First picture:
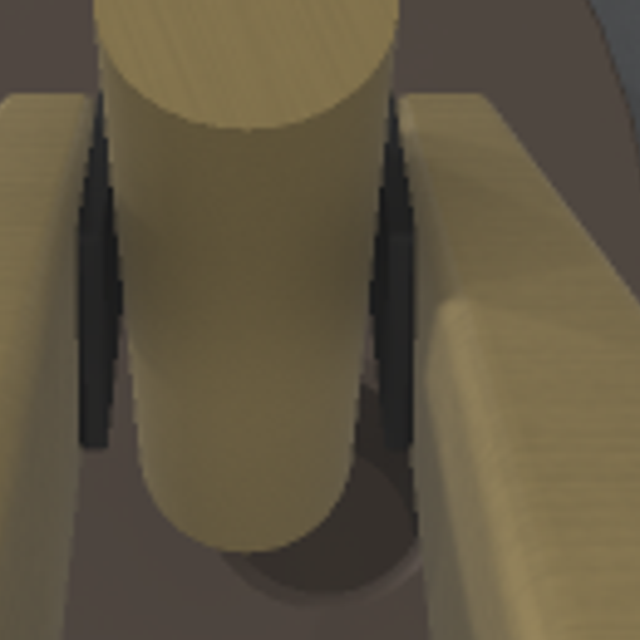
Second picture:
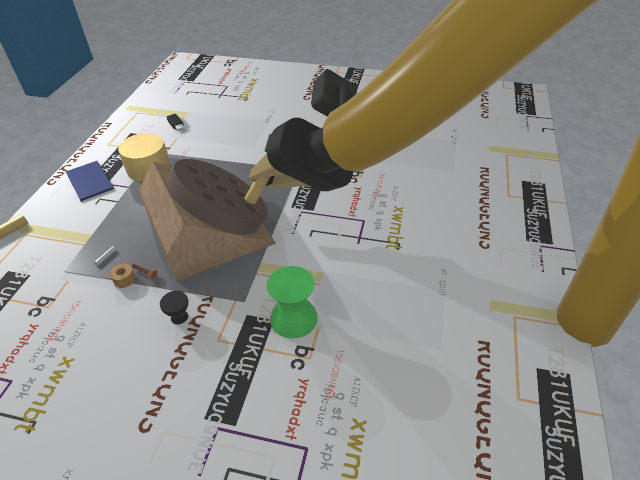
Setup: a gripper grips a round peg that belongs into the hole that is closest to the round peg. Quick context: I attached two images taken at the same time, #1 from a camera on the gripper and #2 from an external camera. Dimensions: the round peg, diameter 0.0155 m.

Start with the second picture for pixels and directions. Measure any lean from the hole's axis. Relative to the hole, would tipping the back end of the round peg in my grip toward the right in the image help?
Yes

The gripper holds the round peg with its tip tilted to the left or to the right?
The tip is tilted to the right.

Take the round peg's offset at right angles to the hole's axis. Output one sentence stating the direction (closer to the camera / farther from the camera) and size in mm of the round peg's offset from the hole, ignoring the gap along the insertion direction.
The round peg is 2.0 mm closer to the camera.

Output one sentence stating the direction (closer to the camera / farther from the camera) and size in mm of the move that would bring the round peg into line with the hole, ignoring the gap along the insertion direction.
Move it 2.0 mm farther from the camera.

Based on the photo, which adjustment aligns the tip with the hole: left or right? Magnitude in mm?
5.5 mm right

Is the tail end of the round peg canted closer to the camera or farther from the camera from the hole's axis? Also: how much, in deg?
5° farther

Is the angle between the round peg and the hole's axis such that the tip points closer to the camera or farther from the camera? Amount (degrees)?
5° closer
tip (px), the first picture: (246, 445)
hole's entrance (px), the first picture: (323, 476)
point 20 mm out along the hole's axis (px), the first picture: (331, 395)
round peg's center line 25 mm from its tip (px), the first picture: (246, 299)
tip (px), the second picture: (249, 200)
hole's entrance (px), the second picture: (251, 207)
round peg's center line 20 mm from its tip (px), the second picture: (257, 187)
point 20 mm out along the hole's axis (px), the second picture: (258, 194)
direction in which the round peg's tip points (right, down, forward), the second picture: [-0.51, 0.81, 0.29]
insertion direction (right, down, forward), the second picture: [-0.53, 0.77, 0.36]
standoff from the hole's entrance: 7.7 mm
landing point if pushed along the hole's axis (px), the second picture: (246, 205)
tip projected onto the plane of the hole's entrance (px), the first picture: (246, 474)

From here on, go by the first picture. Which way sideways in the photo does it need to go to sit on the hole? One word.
right

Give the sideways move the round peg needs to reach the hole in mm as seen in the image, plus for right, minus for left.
+5.9 mm
